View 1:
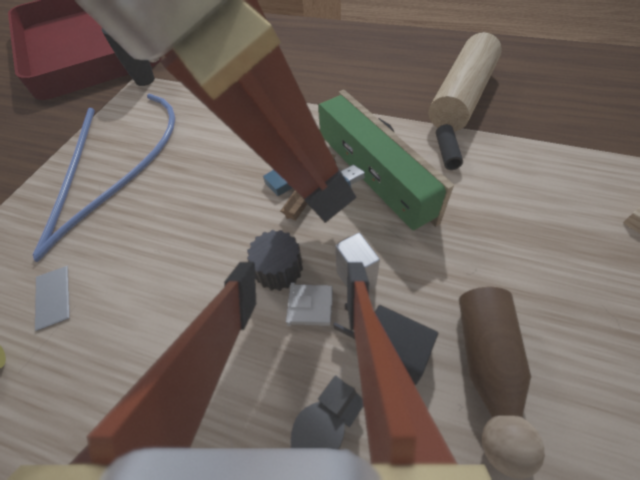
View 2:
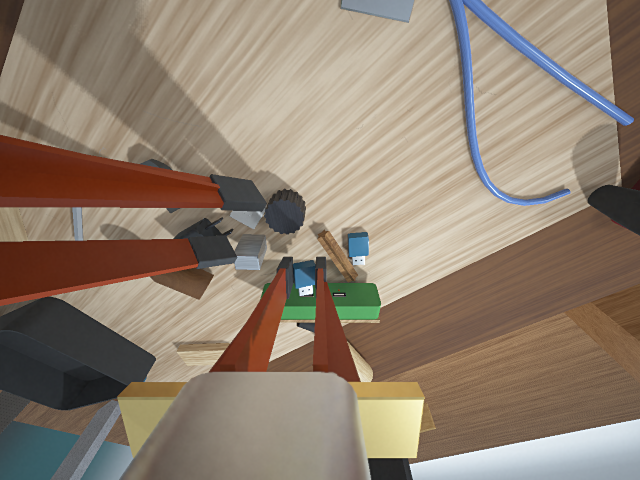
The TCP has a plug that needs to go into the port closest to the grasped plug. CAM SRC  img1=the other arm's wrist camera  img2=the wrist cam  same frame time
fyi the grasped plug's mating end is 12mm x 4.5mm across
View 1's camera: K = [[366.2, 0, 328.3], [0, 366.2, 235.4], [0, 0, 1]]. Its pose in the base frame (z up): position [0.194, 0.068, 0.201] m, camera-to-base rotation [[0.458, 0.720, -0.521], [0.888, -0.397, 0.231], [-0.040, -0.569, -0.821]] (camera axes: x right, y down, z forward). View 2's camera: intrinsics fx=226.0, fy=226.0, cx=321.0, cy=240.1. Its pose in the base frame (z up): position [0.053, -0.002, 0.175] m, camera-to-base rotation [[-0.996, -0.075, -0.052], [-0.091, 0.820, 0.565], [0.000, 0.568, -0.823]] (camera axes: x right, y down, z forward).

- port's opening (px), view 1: (374, 173)
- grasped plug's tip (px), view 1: (359, 171)
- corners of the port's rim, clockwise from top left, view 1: (368, 165), (380, 176), (379, 182), (368, 171)
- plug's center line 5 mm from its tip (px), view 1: (352, 174)
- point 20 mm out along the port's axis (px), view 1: (349, 186)
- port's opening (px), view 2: (306, 294)
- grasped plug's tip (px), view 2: (305, 293)
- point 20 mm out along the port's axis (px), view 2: (306, 279)
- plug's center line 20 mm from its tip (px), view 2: (304, 276)
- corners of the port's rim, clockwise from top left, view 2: (300, 292), (313, 292), (313, 296), (300, 296)
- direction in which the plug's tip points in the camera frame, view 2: [0.00, 0.83, 0.56]
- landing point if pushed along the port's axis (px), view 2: (306, 302)
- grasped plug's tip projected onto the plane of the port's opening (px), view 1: (375, 163)
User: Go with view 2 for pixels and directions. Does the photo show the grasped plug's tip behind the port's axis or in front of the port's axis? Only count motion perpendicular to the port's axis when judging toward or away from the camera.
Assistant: in front
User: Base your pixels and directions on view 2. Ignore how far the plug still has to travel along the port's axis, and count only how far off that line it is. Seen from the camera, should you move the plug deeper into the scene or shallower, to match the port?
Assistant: Deeper
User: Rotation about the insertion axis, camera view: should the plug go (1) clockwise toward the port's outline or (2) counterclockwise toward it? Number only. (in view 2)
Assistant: 1
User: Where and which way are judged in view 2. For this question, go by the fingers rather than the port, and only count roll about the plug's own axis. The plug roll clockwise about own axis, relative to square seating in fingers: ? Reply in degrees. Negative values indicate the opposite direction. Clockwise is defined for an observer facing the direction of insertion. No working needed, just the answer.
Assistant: -16.3
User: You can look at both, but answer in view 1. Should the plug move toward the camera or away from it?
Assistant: away
